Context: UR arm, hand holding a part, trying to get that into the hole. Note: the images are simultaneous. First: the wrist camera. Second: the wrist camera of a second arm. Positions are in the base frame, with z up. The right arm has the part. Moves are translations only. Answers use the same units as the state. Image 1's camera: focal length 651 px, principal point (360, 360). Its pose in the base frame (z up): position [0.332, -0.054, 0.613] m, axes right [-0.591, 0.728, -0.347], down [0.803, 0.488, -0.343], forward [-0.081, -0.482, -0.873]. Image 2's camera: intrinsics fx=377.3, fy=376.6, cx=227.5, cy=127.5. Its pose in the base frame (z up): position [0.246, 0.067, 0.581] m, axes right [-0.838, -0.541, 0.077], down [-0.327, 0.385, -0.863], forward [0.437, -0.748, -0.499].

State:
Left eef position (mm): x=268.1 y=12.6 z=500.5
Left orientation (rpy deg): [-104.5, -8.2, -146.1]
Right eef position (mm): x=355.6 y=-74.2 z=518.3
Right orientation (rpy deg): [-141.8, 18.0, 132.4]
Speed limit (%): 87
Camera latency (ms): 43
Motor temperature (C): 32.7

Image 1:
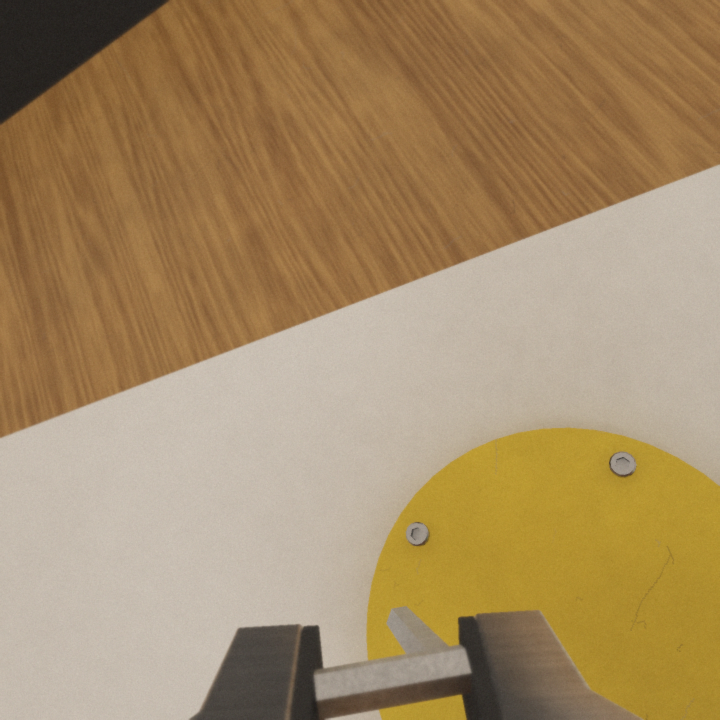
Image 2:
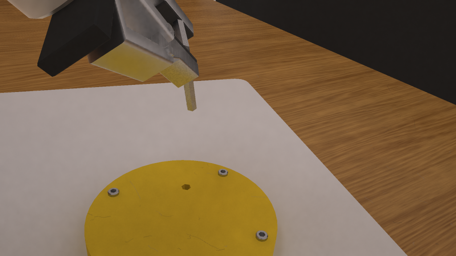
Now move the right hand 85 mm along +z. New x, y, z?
x=355.6 y=-74.2 z=603.3
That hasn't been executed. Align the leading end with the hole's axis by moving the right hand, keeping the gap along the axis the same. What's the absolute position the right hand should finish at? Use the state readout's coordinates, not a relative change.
x=355.7 y=-71.1 z=518.3
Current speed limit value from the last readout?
87%
